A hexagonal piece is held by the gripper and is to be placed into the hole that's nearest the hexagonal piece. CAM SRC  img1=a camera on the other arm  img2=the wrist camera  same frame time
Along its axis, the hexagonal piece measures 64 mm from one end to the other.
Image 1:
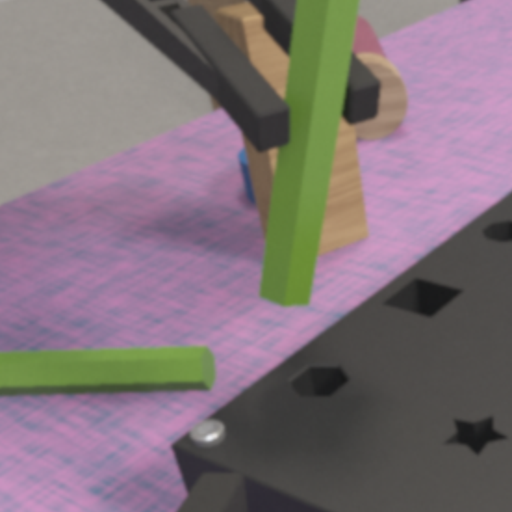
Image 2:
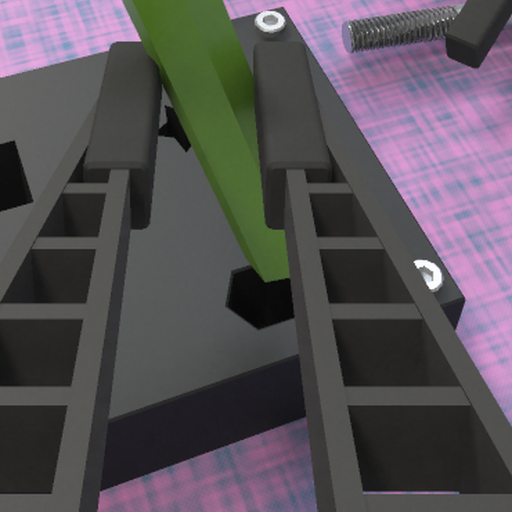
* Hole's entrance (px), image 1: (319, 379)
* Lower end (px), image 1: (284, 295)
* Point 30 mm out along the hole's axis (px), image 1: (294, 252)
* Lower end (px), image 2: (282, 251)
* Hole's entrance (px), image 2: (264, 293)
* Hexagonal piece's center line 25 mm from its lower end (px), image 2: (234, 142)
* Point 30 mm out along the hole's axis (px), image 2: (272, 185)
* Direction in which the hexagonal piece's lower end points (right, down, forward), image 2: [0.31, 0.73, 0.61]
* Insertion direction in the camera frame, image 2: [0.00, 0.71, 0.70]
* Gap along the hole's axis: 19.5 mm
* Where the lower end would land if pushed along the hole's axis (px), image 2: (276, 317)
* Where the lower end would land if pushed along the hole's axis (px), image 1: (301, 374)
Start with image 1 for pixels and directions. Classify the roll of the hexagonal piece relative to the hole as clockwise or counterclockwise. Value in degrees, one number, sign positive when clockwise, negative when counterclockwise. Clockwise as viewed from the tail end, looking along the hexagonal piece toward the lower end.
+20.3
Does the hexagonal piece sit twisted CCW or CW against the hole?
It sits twisted 20.3° CW.
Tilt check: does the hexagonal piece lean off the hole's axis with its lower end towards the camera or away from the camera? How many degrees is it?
3.3° towards
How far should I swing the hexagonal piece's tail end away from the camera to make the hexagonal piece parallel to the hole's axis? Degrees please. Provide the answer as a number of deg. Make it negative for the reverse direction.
-3.3
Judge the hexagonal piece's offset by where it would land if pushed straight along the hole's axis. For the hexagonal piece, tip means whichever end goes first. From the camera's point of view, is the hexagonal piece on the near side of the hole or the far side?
The far side.
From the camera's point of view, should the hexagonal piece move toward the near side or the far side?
Toward the near side.
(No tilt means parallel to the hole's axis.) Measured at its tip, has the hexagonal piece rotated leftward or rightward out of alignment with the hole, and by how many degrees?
Leftward, 18.6°
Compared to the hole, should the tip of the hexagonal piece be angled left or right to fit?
Right.
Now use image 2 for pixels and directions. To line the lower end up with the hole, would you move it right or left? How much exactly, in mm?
2.4 mm left
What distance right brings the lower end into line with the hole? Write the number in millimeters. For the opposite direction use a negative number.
-2.4
